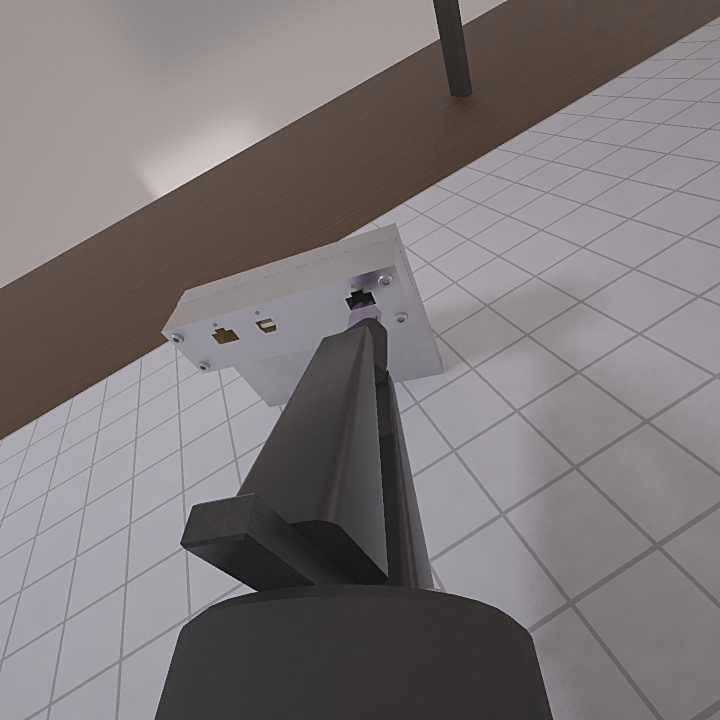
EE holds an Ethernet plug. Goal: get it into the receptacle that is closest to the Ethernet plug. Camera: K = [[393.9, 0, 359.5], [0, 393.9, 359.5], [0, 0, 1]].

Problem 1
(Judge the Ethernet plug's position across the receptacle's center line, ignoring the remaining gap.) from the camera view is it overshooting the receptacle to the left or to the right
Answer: to the right

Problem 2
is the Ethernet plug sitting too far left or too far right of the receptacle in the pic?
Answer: too far right

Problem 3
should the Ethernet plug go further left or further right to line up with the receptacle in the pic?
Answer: further left

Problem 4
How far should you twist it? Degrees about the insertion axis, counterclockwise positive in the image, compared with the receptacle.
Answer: -18.7

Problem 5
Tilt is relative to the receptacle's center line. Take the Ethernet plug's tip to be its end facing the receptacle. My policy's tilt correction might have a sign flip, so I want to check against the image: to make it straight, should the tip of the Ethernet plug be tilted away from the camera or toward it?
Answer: The tip should be tilted toward the camera.

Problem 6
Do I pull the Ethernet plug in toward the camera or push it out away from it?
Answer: Push it out away from the camera, 1.2 mm.
